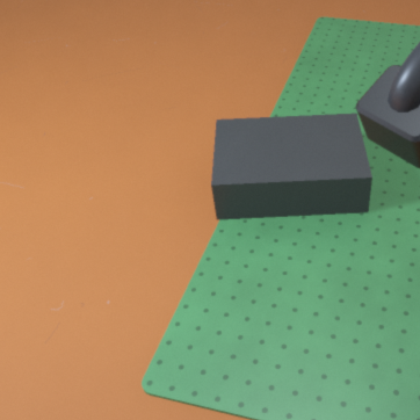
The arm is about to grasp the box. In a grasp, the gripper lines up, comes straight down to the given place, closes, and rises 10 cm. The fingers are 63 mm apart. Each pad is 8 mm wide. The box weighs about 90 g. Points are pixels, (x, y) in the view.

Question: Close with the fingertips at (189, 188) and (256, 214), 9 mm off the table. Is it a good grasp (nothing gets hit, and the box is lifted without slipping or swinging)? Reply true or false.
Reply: false
